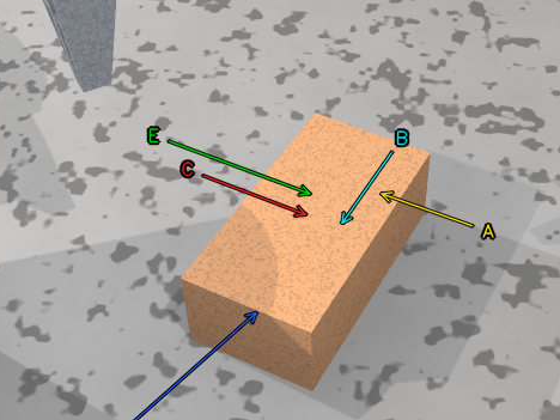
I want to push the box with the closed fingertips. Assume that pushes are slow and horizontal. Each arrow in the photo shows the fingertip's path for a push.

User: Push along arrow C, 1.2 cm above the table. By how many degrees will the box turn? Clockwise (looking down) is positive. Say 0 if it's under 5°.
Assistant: 20
